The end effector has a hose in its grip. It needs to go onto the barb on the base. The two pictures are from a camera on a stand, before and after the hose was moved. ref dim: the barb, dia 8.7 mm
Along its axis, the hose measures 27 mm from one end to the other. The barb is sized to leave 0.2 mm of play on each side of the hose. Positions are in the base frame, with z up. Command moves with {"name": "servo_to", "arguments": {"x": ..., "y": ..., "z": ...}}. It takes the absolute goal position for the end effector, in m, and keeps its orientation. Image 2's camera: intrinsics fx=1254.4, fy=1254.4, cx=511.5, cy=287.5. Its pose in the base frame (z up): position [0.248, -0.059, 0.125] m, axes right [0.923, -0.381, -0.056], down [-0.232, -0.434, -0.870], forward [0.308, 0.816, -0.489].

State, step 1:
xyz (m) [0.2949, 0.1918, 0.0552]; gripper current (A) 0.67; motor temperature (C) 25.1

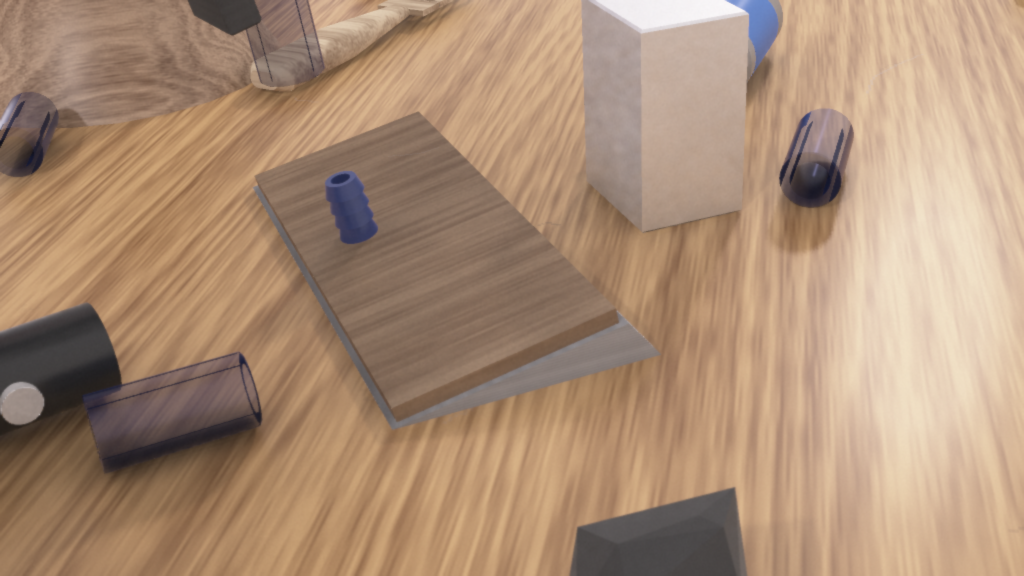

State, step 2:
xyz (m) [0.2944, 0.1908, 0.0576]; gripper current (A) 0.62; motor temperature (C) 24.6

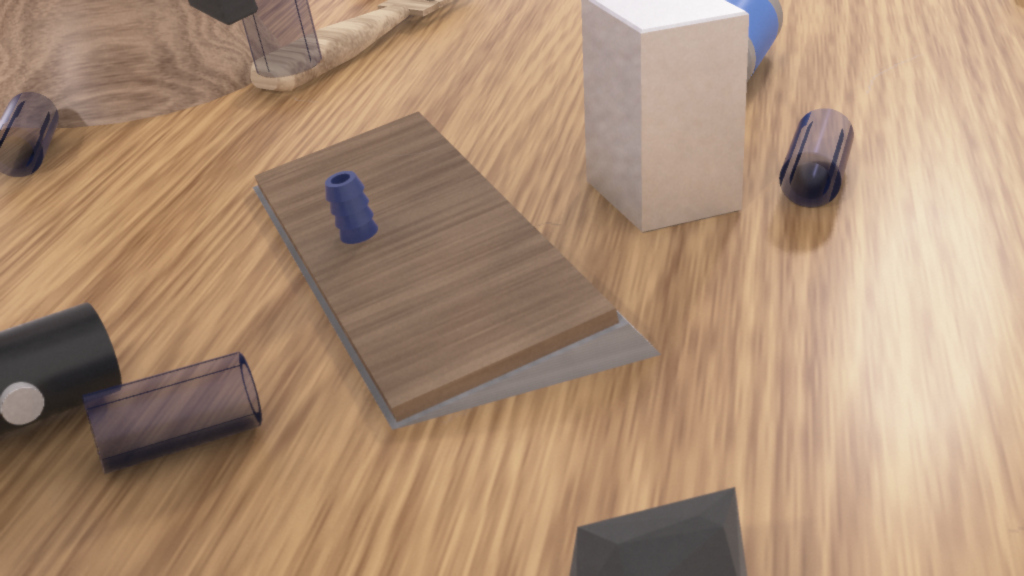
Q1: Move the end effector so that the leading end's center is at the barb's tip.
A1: {"name": "servo_to", "arguments": {"x": 0.3003, "y": 0.1841, "z": 0.0332}}
